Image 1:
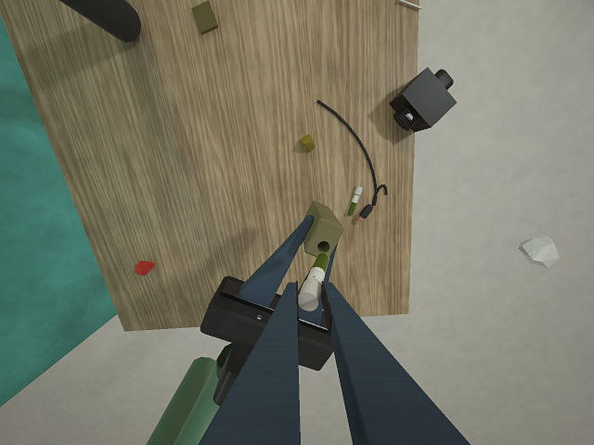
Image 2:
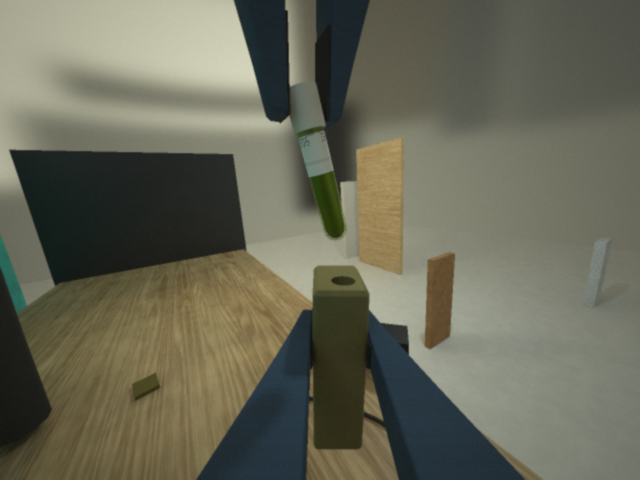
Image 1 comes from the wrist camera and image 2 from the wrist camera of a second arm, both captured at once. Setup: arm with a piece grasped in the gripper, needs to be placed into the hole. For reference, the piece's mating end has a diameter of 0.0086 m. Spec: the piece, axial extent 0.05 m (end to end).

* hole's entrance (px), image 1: (323, 247)
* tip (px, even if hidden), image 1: (323, 255)
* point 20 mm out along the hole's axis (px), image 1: (327, 258)
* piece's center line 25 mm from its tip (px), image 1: (317, 274)
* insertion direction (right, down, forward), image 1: [-0.02, -0.29, 0.96]
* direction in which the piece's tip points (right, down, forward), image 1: [0.27, -0.29, 0.92]
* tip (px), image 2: (337, 239)
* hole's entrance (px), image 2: (343, 280)
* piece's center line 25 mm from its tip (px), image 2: (320, 172)
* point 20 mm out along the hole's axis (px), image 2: (344, 230)
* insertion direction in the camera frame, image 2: [0.00, 0.98, 0.21]
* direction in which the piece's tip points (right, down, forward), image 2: [0.26, 0.91, 0.33]
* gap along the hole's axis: 16.6 mm
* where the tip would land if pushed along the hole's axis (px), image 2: (337, 280)
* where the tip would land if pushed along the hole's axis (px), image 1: (320, 245)
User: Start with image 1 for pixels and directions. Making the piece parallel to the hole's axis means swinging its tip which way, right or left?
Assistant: left
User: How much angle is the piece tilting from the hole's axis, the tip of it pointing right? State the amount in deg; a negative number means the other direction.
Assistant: 16.1
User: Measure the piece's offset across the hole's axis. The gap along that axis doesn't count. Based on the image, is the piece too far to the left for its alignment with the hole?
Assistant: Yes
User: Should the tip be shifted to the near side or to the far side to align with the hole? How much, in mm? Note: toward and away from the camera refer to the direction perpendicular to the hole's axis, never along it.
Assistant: 1.6 mm to the far side
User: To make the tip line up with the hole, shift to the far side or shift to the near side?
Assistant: far side
